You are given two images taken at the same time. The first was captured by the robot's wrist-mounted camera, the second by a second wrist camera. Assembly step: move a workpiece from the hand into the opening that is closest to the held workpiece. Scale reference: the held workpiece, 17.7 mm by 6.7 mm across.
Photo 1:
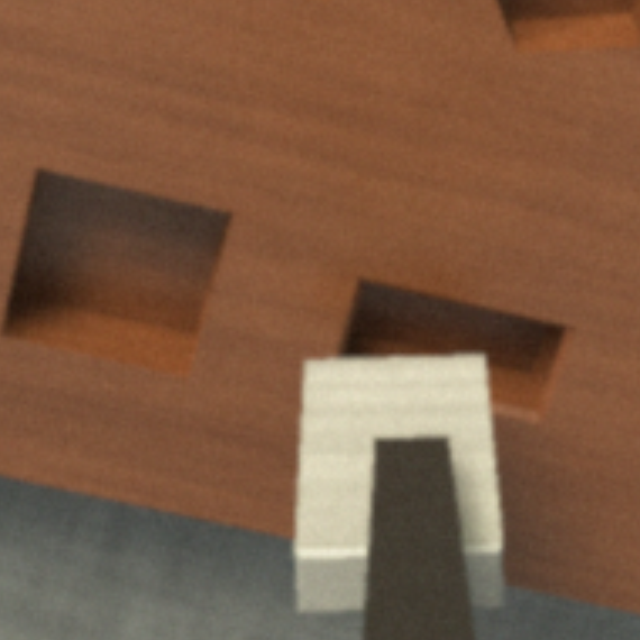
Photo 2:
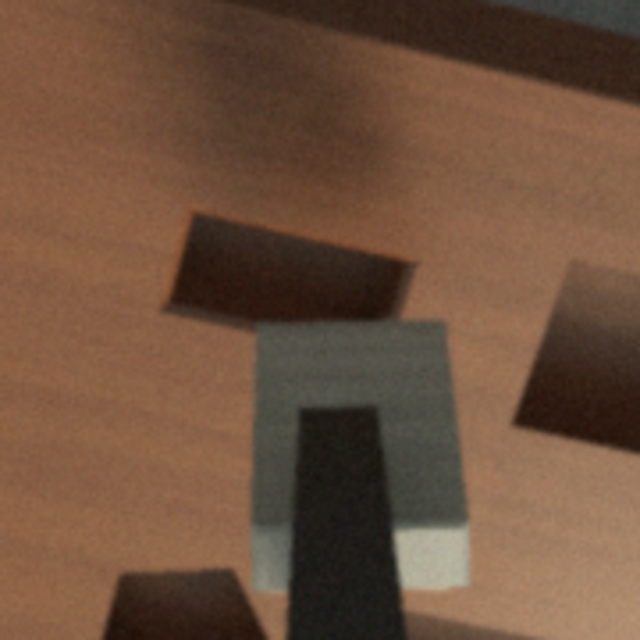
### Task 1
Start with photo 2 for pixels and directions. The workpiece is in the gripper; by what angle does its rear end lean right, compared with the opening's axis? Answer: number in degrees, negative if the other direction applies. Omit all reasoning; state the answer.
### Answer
0
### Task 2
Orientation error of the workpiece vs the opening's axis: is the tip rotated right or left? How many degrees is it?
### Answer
0°
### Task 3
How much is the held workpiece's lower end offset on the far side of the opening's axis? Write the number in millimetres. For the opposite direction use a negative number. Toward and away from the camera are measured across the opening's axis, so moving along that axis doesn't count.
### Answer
1.8
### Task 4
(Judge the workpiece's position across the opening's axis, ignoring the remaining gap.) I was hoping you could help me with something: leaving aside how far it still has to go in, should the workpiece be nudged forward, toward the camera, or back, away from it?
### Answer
forward
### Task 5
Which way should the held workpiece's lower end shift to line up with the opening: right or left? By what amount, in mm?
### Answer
6.0 mm left
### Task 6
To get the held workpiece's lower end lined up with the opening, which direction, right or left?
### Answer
left
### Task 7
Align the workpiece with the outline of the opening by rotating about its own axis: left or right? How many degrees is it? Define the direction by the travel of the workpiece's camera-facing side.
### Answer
17° right
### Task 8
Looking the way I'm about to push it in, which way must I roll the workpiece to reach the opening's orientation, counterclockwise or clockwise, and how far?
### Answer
Clockwise, 17°.
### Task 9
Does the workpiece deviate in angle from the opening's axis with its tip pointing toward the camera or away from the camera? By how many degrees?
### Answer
0°
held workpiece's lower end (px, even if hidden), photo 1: (395, 383)
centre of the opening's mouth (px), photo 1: (452, 352)
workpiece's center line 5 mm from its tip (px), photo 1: (396, 411)
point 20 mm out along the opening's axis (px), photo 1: (460, 462)
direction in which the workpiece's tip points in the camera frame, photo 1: [0.00, -0.42, 0.91]
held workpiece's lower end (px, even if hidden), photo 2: (351, 349)
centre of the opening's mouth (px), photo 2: (287, 286)
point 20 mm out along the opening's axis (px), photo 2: (287, 401)
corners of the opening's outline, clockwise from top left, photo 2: (193, 215), (409, 265), (379, 354), (167, 306)
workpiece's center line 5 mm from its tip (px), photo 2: (352, 378)
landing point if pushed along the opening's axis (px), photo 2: (349, 301)
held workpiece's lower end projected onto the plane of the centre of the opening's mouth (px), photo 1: (394, 338)
